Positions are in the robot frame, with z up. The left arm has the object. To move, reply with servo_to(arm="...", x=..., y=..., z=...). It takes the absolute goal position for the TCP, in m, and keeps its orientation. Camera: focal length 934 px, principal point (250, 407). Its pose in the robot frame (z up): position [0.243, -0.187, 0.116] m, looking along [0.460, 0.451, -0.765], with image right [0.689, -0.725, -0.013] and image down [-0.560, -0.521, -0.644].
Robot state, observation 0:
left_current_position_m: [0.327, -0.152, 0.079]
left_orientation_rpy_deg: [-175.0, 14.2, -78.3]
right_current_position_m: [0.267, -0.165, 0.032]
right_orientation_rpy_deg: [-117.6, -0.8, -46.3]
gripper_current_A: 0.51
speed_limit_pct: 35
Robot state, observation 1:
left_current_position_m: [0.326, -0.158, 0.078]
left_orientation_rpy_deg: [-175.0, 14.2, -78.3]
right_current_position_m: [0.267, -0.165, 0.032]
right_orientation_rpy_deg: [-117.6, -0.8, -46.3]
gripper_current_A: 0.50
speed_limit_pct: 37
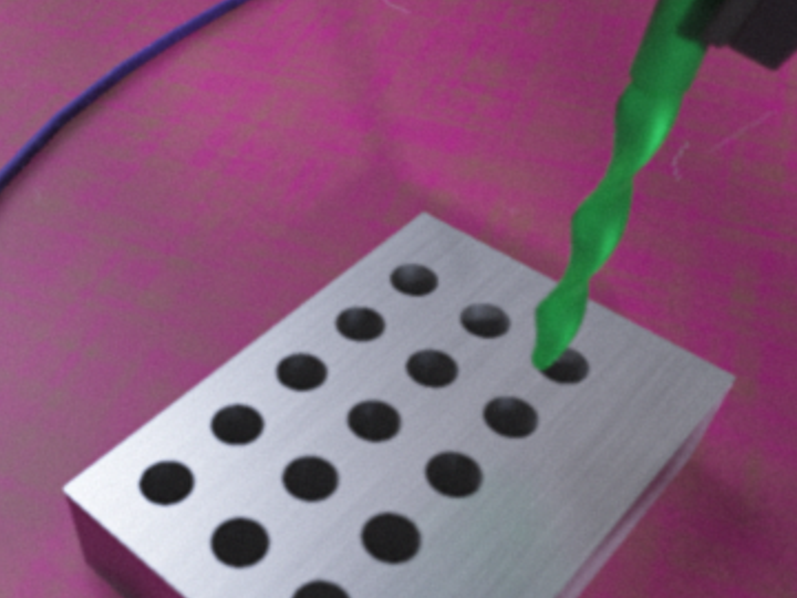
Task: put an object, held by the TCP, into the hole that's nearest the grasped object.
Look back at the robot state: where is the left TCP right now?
[0.326, -0.158, 0.078]

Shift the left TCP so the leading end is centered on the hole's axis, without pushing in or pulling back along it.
servo_to(arm="left", x=0.326, y=-0.157, z=0.078)
